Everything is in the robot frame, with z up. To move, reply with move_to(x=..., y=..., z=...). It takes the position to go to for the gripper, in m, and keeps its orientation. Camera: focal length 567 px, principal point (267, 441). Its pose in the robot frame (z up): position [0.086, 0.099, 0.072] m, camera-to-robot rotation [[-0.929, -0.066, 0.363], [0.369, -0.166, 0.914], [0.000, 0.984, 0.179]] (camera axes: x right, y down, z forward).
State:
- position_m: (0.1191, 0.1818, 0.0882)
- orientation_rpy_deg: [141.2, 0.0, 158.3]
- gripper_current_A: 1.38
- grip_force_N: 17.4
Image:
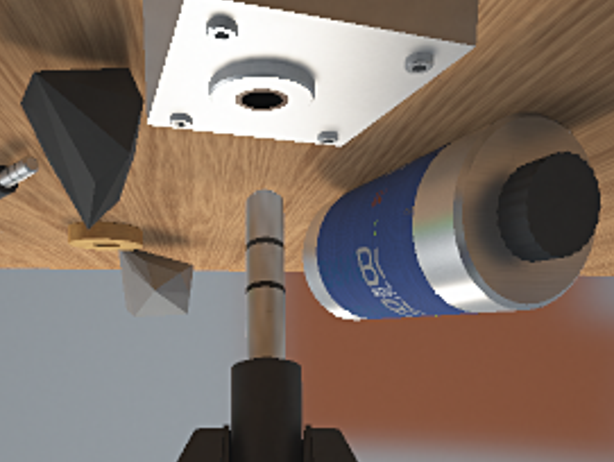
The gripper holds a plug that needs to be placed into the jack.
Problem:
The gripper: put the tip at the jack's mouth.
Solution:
move_to(x=0.1189, y=0.1801, z=0.0738)

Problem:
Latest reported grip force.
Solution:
17.4 N

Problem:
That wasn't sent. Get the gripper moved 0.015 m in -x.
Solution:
move_to(x=0.1041, y=0.1818, z=0.0882)
